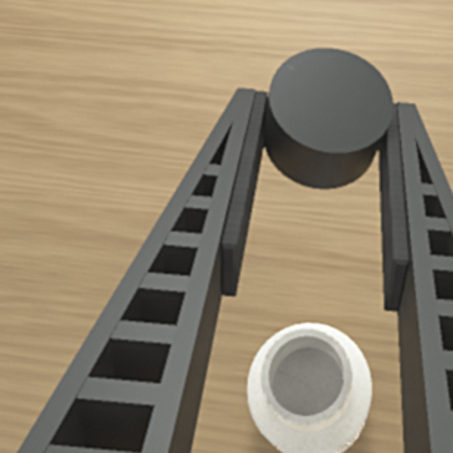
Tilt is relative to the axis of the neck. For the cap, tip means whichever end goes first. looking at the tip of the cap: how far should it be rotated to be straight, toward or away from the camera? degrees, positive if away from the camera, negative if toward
+2°
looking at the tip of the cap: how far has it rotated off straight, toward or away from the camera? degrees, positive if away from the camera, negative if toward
-2°
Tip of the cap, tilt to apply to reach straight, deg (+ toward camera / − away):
-2°
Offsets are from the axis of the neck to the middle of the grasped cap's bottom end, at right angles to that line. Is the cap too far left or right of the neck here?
right
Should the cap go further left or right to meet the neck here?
left
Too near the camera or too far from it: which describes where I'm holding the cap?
Too far from it.
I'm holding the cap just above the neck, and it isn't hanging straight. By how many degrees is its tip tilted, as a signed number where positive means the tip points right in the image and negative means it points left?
-10°
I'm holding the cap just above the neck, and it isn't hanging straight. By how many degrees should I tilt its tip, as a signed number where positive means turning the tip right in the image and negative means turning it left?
10°
